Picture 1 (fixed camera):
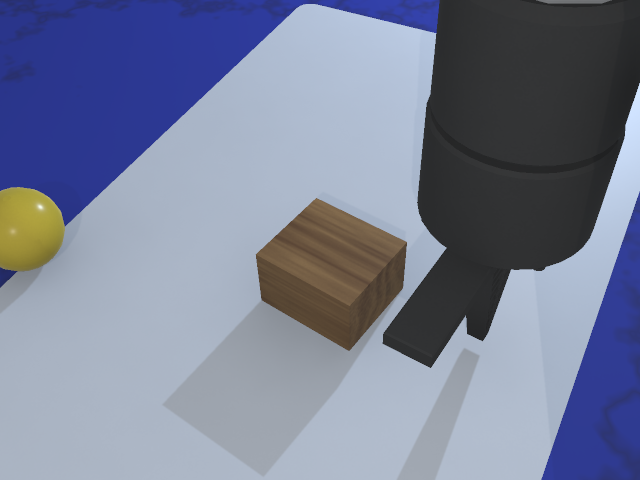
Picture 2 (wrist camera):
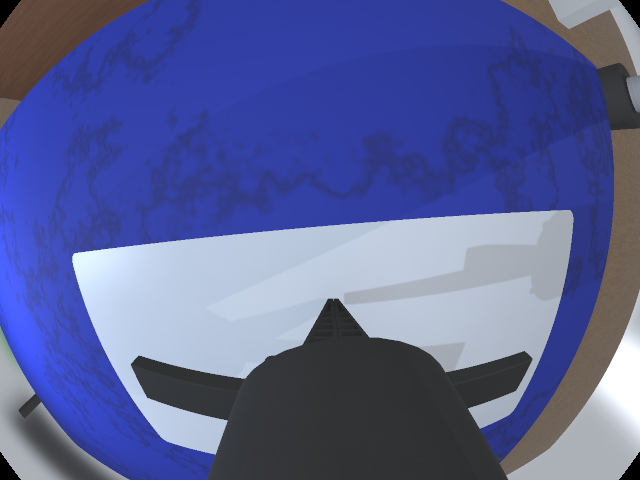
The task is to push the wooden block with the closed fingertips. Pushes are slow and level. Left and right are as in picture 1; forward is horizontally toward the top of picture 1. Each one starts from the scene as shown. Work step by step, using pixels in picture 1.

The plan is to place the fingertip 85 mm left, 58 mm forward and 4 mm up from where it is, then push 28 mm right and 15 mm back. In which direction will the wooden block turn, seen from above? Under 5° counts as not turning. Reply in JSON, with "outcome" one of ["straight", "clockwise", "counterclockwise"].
Center of mass: [332, 271]
Path: [267, 225] to [329, 248]
Looking along the push, its line passes 16 mm left of the center of mass.
Pushing on the left turns it clockwise.
Answer: {"outcome": "clockwise"}

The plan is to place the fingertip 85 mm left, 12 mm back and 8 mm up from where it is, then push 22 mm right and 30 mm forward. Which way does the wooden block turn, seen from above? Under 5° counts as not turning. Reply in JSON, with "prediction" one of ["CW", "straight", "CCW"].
Center of mass: [332, 271]
Path: [257, 349] to [316, 288]
Looking along the push, its line passes 1 mm left of the center of mass.
That leaves almost no lever to turn it.
Answer: {"prediction": "straight"}
